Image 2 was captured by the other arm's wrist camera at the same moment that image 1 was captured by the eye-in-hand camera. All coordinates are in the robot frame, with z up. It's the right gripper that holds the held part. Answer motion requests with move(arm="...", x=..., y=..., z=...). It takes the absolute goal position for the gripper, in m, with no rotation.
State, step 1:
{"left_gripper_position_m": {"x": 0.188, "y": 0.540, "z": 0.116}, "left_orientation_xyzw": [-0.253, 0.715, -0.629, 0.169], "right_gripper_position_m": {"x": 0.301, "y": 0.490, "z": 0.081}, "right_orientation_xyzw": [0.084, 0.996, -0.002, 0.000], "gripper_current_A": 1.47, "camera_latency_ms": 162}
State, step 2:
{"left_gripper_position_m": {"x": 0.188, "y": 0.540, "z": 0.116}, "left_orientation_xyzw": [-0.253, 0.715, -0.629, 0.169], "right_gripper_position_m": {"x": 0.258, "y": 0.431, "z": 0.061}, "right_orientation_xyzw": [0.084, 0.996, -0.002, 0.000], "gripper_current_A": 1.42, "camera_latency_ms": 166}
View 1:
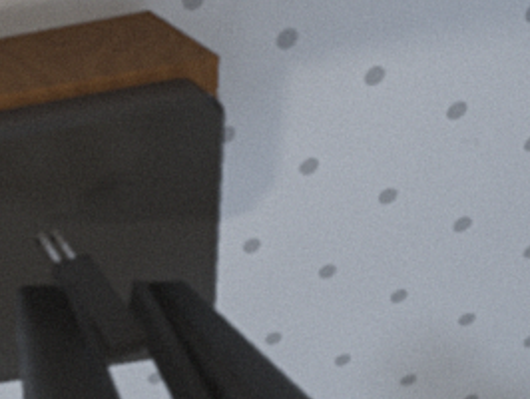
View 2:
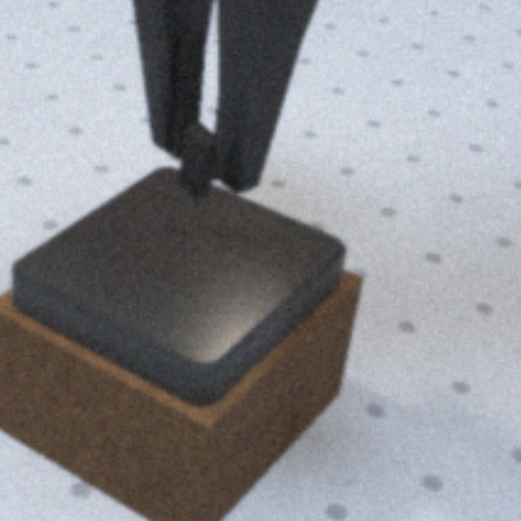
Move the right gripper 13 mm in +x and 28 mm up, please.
move(arm="right", x=0.271, y=0.431, z=0.089)
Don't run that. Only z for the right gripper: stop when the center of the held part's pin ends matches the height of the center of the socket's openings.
move(arm="right", x=0.258, y=0.431, z=0.058)
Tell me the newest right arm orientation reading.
[0.084, 0.996, -0.002, 0.000]
